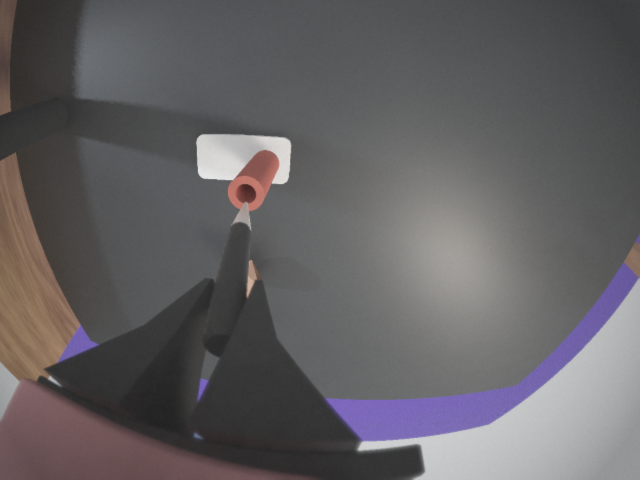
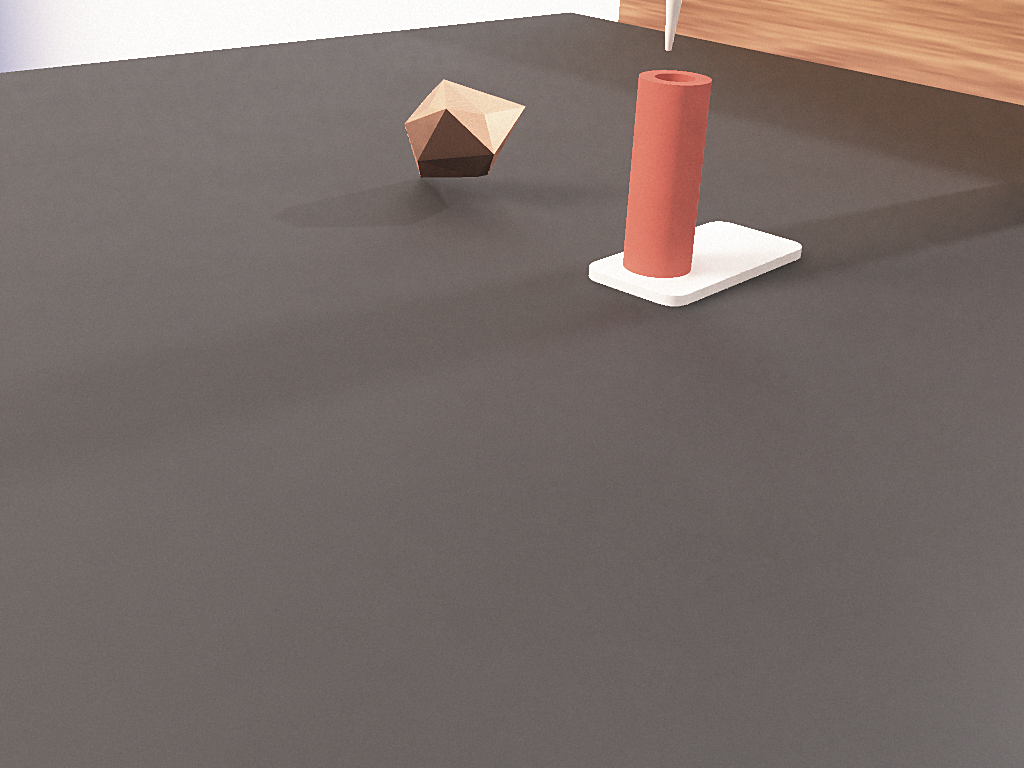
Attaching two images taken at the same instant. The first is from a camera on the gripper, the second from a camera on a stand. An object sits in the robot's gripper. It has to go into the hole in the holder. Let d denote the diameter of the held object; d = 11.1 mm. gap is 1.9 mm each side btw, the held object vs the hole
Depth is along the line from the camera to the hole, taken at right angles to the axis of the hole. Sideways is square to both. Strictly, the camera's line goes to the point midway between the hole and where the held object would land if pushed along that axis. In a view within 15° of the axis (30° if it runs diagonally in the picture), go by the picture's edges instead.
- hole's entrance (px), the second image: (675, 77)
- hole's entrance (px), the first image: (245, 193)
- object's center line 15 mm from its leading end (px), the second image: (673, 9)
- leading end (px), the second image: (668, 49)
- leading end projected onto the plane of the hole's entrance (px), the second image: (665, 77)
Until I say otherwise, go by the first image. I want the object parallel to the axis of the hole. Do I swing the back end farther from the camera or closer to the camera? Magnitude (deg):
farther, 14°
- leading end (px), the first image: (246, 203)
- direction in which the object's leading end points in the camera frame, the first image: [-0.20, -0.41, 0.89]
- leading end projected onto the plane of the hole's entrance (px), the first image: (249, 197)
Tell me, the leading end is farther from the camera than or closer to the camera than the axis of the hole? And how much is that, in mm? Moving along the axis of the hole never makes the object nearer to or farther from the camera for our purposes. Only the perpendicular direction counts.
farther, 0.7 mm
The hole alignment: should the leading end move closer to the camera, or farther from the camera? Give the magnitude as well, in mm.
closer, 0.7 mm
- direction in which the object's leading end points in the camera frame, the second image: [-0.03, 0.77, 0.63]
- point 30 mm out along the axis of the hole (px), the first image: (233, 214)
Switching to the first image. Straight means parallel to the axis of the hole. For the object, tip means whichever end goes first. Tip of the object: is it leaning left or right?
Left.
